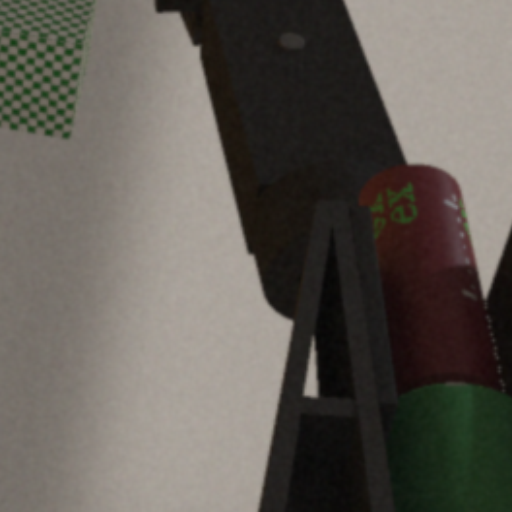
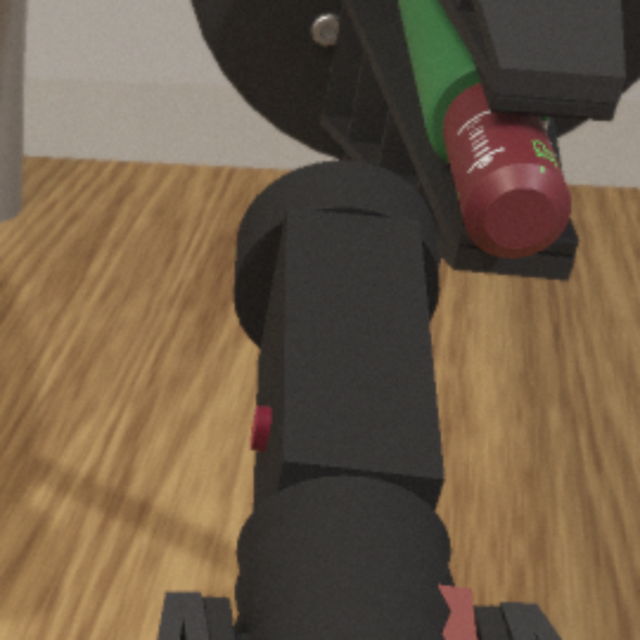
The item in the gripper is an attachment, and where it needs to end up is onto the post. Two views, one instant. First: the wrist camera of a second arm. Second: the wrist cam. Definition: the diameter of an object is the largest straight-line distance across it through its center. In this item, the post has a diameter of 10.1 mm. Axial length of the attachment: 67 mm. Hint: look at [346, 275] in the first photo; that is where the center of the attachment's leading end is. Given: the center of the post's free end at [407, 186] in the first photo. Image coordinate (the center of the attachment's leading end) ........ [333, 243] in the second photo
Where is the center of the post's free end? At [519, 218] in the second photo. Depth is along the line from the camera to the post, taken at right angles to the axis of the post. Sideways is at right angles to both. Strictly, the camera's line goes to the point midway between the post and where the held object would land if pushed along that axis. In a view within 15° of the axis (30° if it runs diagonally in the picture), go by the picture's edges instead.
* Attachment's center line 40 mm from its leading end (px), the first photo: [275, 46]
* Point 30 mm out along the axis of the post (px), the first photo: [377, 6]
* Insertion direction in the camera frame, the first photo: [-0.08, 0.66, -0.75]
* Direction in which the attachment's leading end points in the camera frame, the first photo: [0.08, 0.67, -0.74]
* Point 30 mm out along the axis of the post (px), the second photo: [563, 359]
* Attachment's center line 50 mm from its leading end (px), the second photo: [342, 592]
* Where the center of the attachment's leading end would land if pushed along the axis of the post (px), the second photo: [332, 231]
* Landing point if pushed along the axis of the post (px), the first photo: [349, 296]
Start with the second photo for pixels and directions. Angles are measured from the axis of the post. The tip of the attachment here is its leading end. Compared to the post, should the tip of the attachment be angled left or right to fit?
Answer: Left.
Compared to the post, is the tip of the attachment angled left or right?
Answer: Right.
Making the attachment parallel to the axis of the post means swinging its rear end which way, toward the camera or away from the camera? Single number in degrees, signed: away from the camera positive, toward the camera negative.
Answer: -9
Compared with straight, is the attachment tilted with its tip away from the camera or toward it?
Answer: It's tilted with its tip toward the camera.
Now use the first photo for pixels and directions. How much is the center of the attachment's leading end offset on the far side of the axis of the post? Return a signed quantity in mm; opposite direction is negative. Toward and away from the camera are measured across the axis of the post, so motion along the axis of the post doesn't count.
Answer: 16
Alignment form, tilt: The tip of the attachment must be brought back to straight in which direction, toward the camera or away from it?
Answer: The tip must be brought back 3° toward the camera.
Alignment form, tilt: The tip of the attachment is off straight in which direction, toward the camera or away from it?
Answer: The tip is off straight by 3° away from the camera.
